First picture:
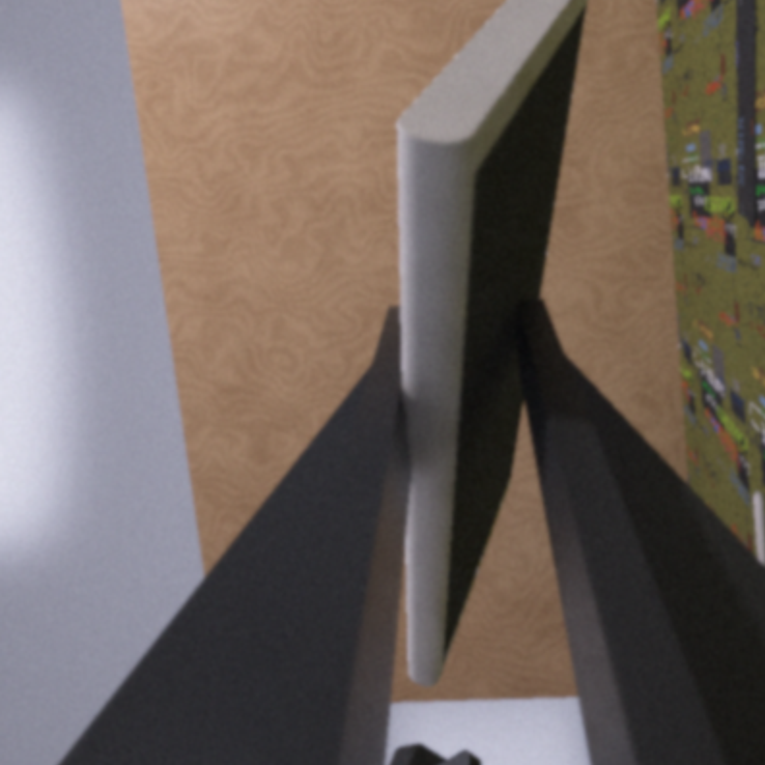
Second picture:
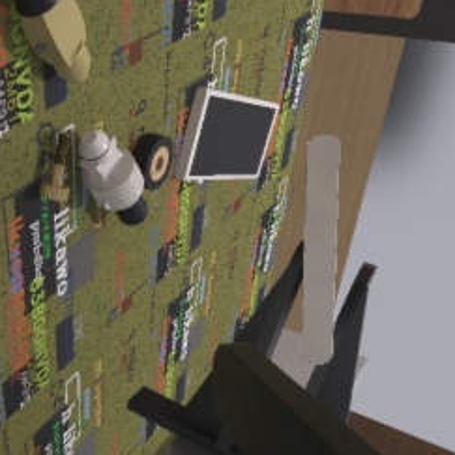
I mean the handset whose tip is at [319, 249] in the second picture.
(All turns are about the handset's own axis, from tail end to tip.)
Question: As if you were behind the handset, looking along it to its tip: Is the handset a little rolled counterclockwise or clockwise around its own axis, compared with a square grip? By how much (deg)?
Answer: 22 degrees clockwise
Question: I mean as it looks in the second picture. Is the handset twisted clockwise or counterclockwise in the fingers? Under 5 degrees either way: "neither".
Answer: counterclockwise
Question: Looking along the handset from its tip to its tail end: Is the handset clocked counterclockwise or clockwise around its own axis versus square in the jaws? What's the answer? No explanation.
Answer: counterclockwise
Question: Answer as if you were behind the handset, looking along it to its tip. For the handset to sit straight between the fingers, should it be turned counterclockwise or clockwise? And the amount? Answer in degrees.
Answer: 22 degrees counterclockwise
